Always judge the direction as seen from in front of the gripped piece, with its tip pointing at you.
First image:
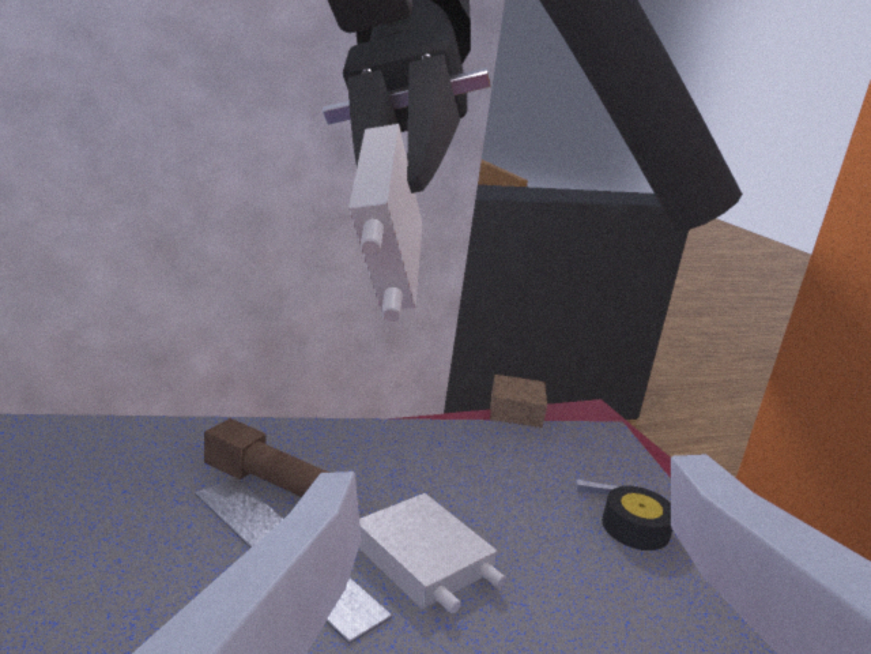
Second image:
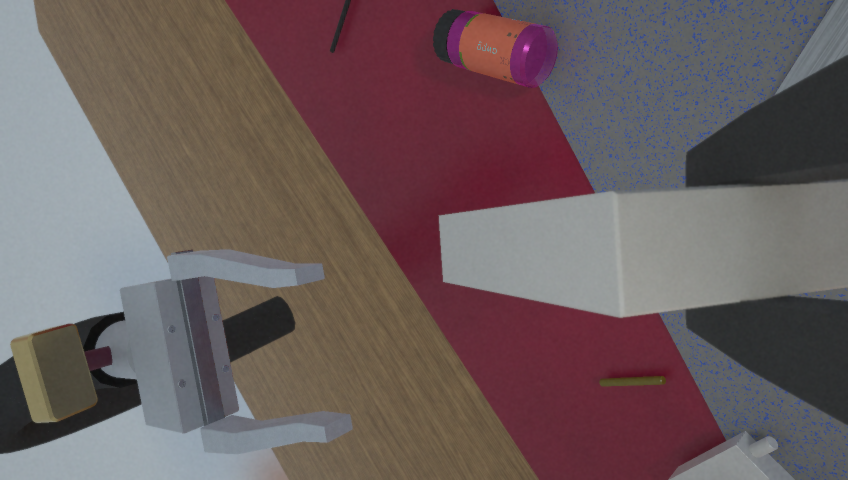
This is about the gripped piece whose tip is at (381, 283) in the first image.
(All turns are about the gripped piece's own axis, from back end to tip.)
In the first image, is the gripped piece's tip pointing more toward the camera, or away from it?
toward

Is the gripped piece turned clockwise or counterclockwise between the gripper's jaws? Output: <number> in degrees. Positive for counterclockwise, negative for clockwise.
-4
